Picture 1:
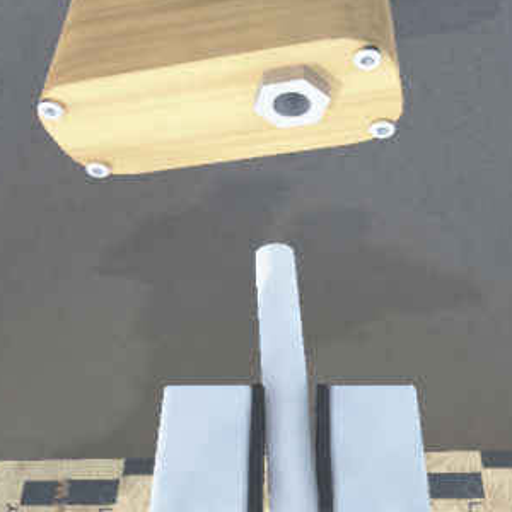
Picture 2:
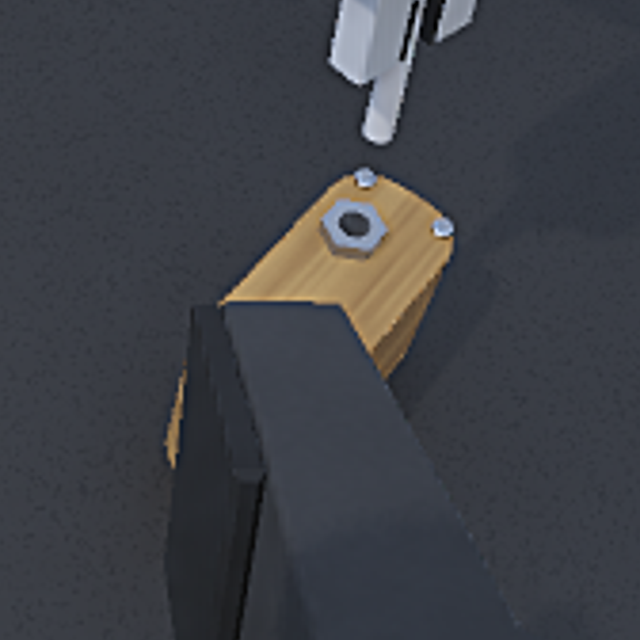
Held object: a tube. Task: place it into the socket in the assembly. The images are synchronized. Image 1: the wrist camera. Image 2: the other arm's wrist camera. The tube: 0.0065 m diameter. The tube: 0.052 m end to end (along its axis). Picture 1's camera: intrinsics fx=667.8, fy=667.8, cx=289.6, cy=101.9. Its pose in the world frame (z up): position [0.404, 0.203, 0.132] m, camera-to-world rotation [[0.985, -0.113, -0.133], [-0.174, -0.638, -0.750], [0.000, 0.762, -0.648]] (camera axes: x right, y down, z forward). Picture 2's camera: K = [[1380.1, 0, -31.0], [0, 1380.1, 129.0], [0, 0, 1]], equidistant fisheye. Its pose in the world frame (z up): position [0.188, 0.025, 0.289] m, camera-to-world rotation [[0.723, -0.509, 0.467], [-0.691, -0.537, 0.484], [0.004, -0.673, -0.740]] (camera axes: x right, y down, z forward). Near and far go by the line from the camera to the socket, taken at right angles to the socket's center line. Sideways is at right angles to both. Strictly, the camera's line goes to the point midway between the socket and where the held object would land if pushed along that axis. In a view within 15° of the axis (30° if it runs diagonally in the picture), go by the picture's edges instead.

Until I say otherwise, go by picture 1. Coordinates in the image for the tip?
(274, 254)
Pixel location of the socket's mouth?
(291, 104)
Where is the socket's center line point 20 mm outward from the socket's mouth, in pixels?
(291, 188)
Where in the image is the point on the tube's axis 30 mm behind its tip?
(289, 440)
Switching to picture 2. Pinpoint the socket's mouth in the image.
(354, 224)
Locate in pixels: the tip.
(377, 133)
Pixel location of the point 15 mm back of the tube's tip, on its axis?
(391, 77)
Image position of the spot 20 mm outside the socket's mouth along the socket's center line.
(373, 168)
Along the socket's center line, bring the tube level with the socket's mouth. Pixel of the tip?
(345, 230)
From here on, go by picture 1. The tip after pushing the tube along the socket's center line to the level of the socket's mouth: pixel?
(277, 104)
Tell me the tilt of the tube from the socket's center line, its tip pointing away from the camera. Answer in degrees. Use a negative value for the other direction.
7
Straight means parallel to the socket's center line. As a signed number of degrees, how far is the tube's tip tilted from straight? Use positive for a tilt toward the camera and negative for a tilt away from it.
-7°
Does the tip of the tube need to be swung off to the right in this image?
Yes.
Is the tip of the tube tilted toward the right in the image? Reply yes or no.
no
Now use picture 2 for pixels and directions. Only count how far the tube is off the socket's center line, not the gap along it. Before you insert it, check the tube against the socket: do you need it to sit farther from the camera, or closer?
Farther
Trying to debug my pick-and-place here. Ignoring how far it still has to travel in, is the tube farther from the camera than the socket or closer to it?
Closer
